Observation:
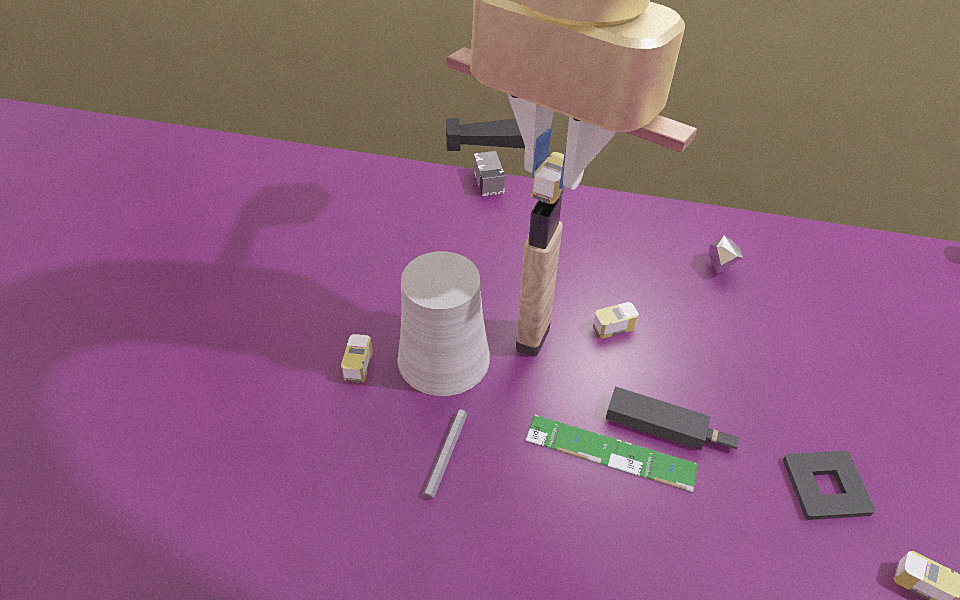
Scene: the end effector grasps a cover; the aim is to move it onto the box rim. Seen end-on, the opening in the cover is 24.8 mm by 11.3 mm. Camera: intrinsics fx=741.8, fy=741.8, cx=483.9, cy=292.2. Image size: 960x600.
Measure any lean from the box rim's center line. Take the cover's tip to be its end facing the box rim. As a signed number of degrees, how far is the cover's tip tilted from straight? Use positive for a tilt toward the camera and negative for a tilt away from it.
+6°
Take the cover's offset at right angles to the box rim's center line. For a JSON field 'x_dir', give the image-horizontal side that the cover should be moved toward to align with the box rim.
left
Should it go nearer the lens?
Yes
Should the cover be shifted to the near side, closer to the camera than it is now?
Yes
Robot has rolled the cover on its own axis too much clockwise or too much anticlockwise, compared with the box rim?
clockwise
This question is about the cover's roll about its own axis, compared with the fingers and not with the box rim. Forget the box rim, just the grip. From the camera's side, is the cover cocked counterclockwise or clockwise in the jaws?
counterclockwise
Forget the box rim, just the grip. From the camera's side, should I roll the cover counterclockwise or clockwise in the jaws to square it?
clockwise
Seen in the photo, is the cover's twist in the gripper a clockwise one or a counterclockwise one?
It's a counterclockwise twist.
